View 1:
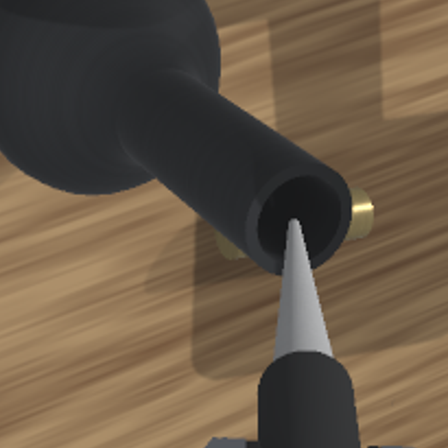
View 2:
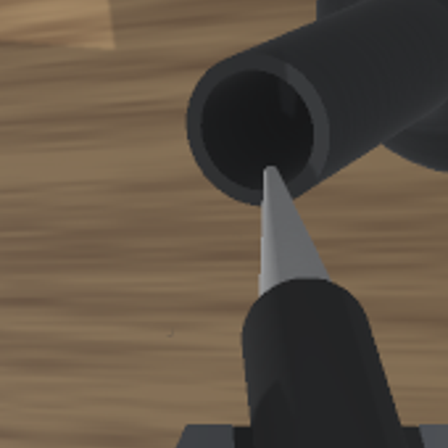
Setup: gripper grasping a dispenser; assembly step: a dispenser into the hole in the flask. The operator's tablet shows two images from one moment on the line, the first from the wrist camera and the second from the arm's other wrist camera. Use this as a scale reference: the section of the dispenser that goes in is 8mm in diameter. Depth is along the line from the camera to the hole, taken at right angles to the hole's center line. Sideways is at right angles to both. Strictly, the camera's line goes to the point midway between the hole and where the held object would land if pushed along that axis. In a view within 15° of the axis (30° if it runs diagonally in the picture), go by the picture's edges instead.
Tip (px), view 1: [294, 224]
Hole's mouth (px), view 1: [299, 220]
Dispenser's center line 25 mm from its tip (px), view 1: [298, 295]
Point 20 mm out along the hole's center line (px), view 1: [367, 271]
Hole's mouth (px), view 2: [256, 130]
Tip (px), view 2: [270, 172]
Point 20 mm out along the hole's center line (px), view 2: [181, 170]
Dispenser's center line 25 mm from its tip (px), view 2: [285, 240]
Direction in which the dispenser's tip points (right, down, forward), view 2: [0.00, -0.27, 0.96]
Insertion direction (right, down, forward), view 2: [0.45, -0.23, 0.86]
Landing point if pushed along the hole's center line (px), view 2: [295, 158]
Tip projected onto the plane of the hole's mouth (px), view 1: [271, 207]

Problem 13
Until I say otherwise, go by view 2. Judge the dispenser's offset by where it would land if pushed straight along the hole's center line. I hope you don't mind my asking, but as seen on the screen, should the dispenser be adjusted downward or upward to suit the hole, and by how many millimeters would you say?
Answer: Upward, 5.0 mm

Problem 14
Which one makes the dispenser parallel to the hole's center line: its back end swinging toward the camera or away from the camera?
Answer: Away

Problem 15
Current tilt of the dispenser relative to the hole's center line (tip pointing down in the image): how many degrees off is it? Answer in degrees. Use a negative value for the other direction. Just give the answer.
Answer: -14

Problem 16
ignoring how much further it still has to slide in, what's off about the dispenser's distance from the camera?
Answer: it's too close
